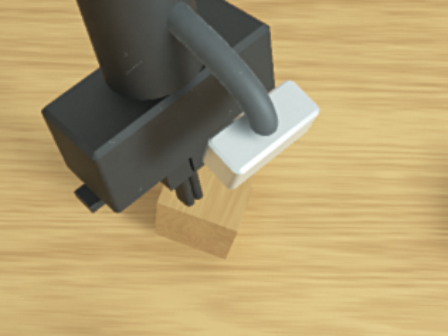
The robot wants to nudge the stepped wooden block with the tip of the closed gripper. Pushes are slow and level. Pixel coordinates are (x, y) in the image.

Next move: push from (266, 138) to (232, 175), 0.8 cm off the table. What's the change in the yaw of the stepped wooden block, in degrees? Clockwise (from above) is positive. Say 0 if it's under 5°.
0
